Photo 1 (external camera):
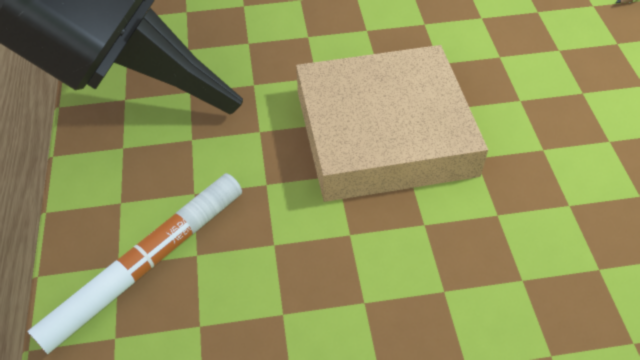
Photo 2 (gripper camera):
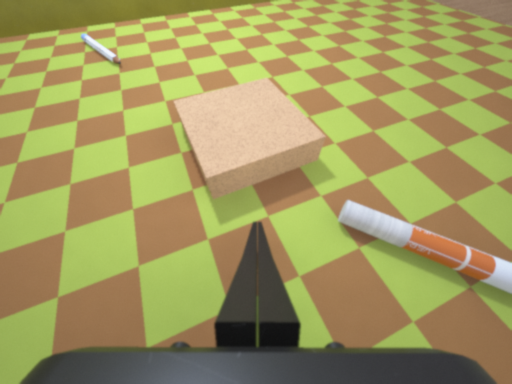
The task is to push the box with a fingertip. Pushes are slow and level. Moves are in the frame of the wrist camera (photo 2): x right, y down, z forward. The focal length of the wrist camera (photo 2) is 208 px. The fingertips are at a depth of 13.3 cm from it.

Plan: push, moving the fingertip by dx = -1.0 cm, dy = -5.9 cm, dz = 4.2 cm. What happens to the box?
It slides along with almost no turn.

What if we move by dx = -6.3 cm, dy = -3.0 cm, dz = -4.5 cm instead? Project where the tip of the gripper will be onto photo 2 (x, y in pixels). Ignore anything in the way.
[110, 179]
